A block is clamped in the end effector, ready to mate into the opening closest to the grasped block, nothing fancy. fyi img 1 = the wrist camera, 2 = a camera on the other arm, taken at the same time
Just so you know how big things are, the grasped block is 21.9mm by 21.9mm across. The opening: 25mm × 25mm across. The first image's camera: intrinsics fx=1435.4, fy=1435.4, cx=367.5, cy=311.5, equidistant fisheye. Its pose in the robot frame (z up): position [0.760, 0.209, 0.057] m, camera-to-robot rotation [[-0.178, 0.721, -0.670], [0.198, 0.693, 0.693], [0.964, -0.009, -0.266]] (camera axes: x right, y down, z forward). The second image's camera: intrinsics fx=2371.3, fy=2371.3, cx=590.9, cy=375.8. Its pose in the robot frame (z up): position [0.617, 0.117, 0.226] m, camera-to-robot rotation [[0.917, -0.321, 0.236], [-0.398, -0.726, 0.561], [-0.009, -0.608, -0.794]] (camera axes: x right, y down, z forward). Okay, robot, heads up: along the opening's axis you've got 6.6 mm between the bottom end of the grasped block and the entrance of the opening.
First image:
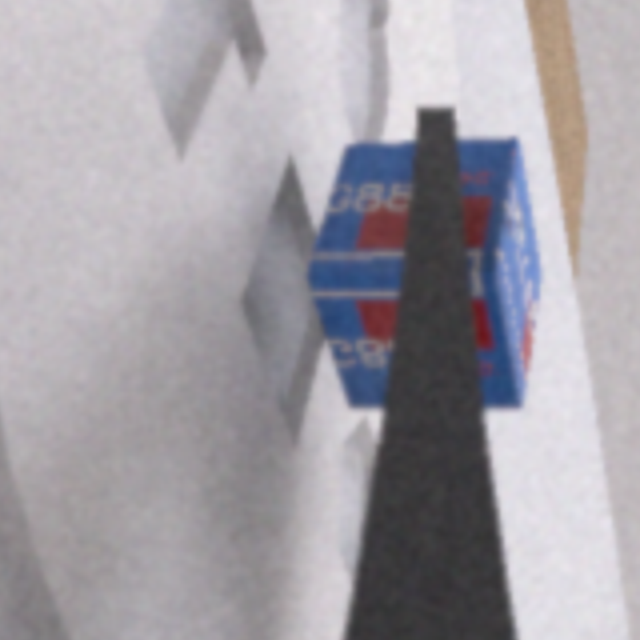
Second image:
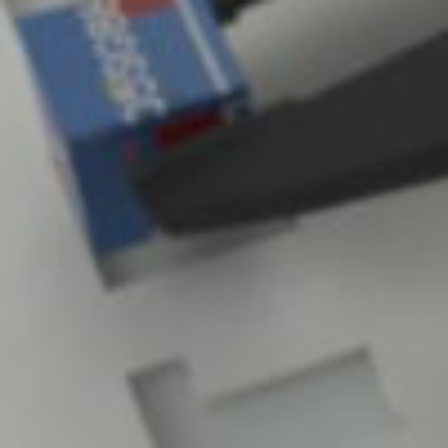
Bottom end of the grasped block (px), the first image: (345, 276)
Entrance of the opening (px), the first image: (292, 300)
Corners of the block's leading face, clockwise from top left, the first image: (343, 148), (378, 276), (347, 404), (305, 275)
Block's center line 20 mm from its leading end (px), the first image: (515, 273)
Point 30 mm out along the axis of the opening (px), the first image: (546, 297)
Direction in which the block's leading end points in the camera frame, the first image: [-0.96, 0.01, 0.27]
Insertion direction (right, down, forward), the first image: [-0.96, 0.01, 0.27]
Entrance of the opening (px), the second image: (173, 190)
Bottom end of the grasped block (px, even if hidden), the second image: (157, 171)
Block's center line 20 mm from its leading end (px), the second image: (130, 55)
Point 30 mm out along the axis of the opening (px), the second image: (134, 17)
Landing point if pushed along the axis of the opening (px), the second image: (165, 206)
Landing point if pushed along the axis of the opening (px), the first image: (291, 277)
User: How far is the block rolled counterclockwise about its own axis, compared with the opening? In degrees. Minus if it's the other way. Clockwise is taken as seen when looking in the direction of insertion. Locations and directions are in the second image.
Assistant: 0
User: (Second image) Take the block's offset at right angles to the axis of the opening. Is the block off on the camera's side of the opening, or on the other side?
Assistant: the camera's side
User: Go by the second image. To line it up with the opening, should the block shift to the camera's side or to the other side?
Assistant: the other side
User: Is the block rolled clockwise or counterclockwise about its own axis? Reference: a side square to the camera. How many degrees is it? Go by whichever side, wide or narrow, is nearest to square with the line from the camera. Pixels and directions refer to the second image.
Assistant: Counterclockwise, 8°
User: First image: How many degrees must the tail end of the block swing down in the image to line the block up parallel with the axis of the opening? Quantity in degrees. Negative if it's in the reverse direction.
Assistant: 0
